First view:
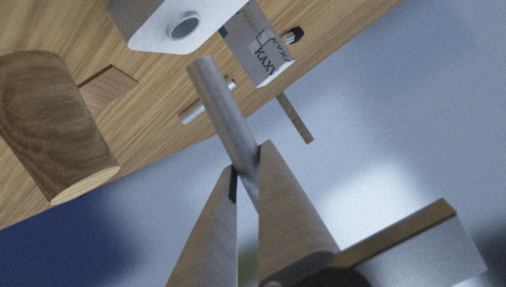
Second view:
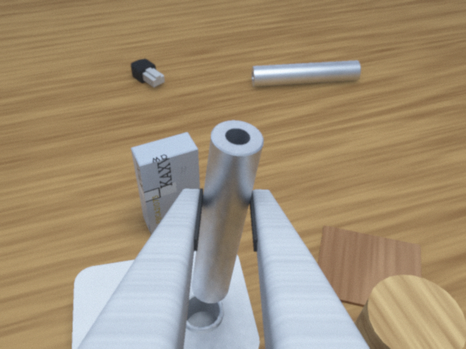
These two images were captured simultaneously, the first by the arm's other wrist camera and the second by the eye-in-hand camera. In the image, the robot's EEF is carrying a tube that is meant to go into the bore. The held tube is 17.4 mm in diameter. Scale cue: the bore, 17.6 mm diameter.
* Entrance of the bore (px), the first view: (185, 29)
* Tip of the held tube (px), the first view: (199, 63)
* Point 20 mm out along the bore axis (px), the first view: (205, 59)
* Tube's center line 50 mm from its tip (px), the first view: (239, 143)
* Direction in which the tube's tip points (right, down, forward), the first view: [-0.45, -0.89, 0.01]
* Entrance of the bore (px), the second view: (201, 309)
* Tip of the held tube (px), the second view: (210, 286)
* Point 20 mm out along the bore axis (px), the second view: (200, 288)
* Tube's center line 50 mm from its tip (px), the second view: (222, 218)
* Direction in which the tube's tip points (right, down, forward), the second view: [-0.13, 0.69, 0.71]
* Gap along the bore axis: 20 mm
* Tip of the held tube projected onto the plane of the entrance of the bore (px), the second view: (210, 307)
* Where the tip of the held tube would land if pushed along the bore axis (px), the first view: (180, 34)

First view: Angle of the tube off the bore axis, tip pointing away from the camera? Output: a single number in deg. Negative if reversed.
-1

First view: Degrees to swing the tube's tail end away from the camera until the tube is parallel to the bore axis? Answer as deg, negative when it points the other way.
-1

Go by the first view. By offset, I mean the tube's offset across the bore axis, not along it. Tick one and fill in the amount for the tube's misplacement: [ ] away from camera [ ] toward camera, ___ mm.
Away from camera, 2 mm

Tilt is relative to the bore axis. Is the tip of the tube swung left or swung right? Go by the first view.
It's swung right.
